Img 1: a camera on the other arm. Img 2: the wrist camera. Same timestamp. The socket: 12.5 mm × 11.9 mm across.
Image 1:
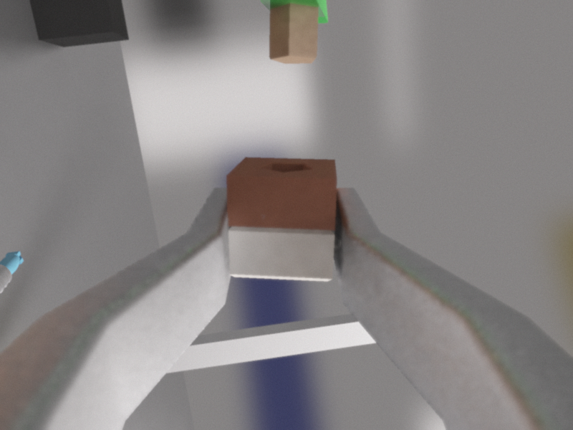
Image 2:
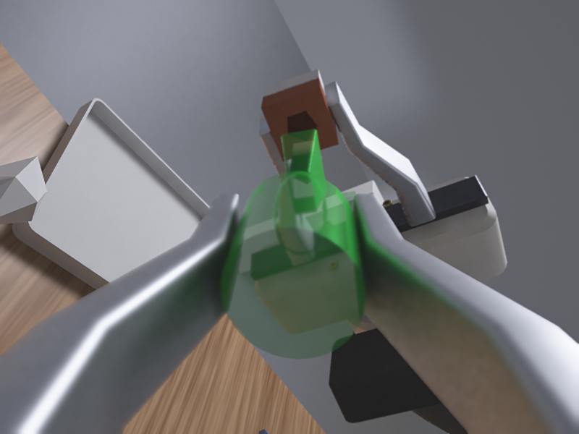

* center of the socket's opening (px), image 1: (285, 166)
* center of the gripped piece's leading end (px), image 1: (294, 60)
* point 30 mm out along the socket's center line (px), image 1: (287, 31)
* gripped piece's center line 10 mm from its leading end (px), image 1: (295, 12)
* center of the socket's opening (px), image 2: (300, 126)
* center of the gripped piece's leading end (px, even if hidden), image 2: (305, 154)
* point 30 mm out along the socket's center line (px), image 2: (301, 163)
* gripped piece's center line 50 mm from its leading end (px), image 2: (299, 222)
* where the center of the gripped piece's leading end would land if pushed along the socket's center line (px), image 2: (304, 125)
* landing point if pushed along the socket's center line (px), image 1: (292, 167)
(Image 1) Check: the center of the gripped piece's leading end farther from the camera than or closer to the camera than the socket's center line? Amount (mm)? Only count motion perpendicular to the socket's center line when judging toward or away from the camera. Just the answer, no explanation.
closer, 0.3 mm
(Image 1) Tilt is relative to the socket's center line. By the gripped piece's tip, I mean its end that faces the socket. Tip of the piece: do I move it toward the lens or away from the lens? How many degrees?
Away from the lens, 8°
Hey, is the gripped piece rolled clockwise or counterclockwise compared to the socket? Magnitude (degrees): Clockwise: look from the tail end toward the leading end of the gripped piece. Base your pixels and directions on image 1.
clockwise, 8 deg
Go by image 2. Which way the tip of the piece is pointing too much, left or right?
It points too much to the right.
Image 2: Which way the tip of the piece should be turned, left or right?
It should be turned to the left.
